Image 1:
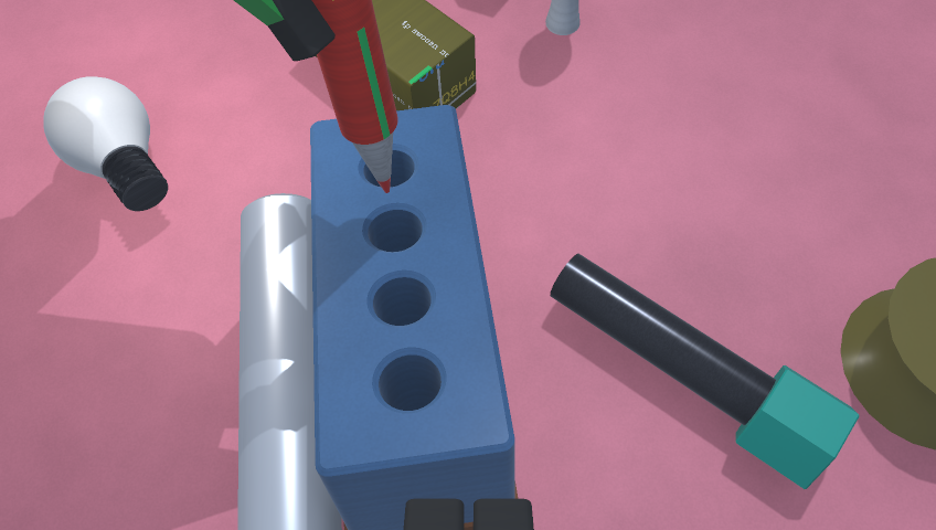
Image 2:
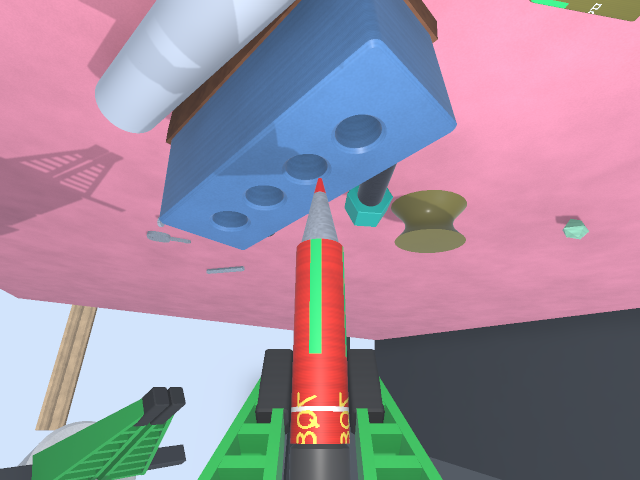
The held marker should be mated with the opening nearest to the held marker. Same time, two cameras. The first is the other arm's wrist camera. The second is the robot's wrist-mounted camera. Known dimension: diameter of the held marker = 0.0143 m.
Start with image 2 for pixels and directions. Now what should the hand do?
Tilt the held marker's tail end 3° right, pivoting on its leading end. Shift the held marker 4.4 mm left and 4.8 mm away from the camera. Then push it straight in.
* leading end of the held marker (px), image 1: (387, 191)
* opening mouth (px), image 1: (394, 227)
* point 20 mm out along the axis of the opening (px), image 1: (384, 176)
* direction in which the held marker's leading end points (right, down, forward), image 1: [0.08, 0.55, 0.83]
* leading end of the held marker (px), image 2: (320, 179)
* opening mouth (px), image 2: (306, 170)
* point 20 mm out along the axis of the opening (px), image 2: (309, 218)
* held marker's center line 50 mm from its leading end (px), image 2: (320, 327)
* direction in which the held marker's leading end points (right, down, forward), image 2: [0.00, -0.89, 0.46]
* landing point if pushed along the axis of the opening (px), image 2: (318, 160)
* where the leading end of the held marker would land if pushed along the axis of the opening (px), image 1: (390, 209)
